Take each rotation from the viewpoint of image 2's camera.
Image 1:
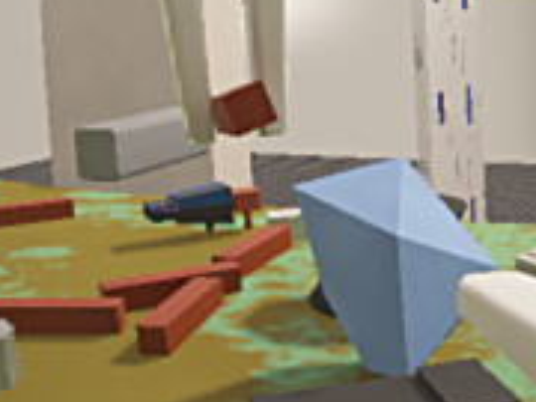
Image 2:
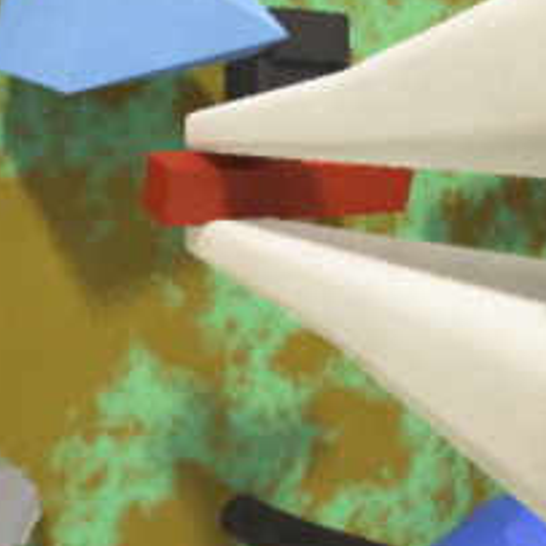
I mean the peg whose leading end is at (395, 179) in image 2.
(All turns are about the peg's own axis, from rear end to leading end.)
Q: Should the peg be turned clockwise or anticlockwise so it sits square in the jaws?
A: Anticlockwise
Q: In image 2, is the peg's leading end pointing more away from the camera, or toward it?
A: Away
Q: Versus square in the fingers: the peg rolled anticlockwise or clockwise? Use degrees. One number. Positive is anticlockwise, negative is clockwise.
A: -17
